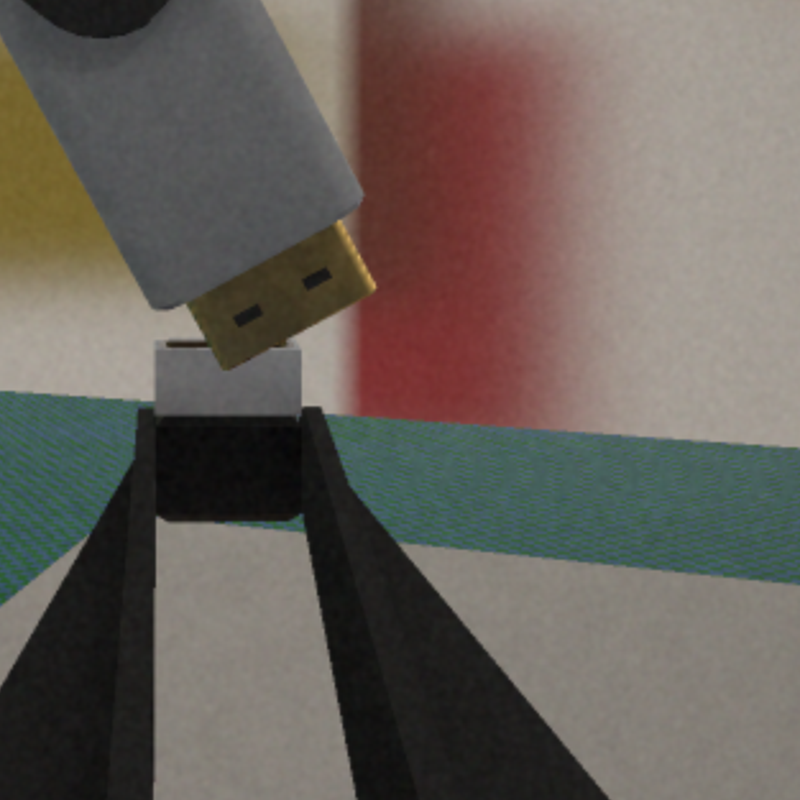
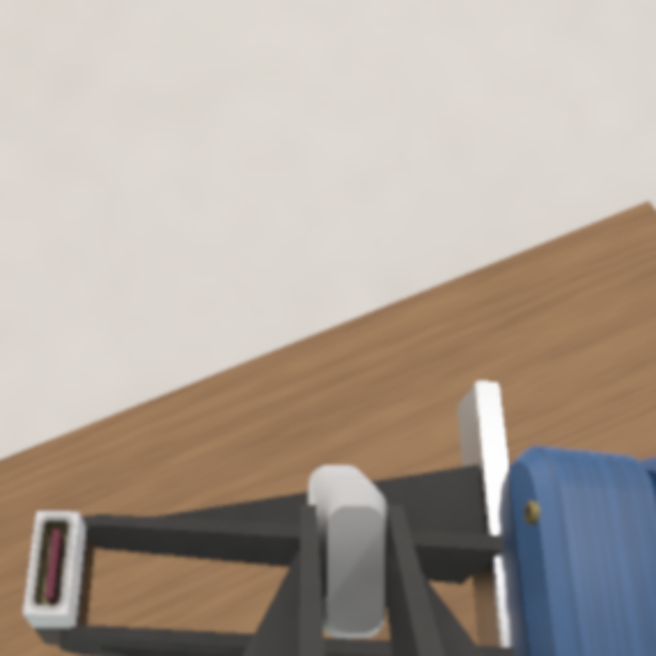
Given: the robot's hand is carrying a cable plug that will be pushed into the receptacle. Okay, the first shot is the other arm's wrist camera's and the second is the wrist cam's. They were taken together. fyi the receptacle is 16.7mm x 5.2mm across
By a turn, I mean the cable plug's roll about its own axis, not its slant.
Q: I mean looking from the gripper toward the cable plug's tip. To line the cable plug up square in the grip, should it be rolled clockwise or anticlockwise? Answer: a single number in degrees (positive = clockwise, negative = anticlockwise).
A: -1

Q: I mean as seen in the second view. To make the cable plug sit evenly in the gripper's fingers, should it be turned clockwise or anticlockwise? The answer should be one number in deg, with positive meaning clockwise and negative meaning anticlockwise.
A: -1
